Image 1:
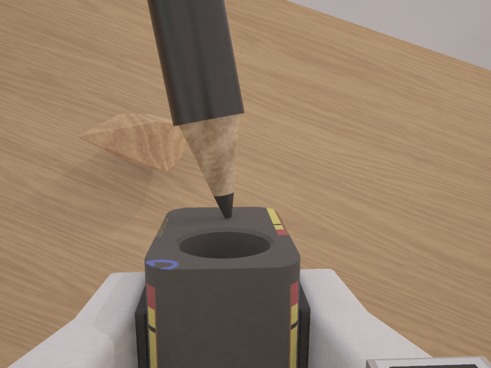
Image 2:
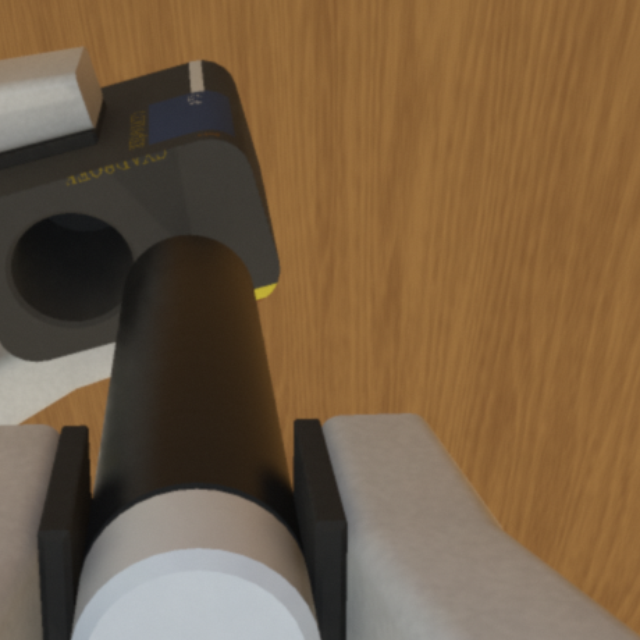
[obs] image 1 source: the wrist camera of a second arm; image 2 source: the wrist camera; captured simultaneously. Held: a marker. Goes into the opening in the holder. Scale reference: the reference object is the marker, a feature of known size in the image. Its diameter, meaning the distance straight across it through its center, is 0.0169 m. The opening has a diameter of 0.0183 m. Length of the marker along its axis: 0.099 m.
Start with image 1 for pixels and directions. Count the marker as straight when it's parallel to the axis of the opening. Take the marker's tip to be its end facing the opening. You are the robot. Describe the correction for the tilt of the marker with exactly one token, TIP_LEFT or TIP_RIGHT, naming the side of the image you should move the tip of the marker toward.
TIP_LEFT
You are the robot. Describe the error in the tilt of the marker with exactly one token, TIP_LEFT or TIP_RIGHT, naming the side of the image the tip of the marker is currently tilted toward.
TIP_RIGHT
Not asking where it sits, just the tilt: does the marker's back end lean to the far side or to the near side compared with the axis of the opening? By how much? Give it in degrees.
Far side, 1.9 degrees
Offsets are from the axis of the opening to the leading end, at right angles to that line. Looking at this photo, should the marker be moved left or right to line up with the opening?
It should be moved left.
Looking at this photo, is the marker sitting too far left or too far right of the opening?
It's sitting too far right.
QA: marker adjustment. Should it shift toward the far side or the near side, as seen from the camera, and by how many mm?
Near side, 18 mm
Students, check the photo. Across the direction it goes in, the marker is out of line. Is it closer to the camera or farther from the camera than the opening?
Farther
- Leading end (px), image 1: (228, 217)
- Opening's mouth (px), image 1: (224, 241)
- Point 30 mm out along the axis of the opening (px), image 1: (223, 88)
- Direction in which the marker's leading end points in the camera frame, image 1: [0.18, 0.97, 0.15]
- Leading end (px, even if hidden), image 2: (187, 245)
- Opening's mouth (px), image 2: (72, 270)
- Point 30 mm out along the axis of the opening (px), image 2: (57, 384)
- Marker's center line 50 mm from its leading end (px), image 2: (190, 378)
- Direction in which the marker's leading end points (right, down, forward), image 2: [-0.05, -0.23, 0.97]
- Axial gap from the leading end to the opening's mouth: 0 mm
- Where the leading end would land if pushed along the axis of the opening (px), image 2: (187, 244)
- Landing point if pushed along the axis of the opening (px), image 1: (228, 218)
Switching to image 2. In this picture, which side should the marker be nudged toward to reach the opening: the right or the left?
It should be nudged toward the left.
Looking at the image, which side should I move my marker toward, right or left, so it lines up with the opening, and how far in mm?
Left, 17 mm
